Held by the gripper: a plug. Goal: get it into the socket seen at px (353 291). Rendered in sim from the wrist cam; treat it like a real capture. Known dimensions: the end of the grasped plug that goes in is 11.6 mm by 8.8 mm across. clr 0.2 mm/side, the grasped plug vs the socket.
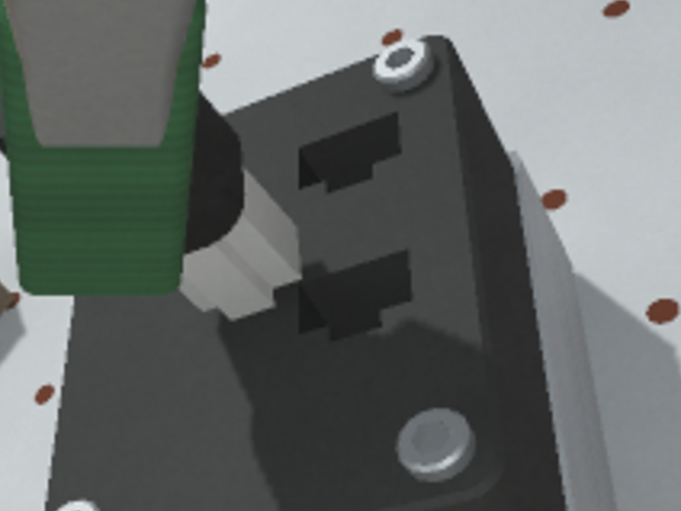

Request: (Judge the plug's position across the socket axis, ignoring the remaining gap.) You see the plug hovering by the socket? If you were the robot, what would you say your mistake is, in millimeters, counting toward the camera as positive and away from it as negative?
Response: -9 mm
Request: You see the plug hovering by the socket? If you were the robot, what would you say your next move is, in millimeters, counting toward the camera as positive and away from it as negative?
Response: +9 mm
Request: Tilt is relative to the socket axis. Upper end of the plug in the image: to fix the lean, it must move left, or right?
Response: right
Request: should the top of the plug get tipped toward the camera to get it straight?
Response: no
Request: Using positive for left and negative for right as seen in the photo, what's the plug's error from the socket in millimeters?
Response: +7 mm
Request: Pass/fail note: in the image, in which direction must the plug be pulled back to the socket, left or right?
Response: Right
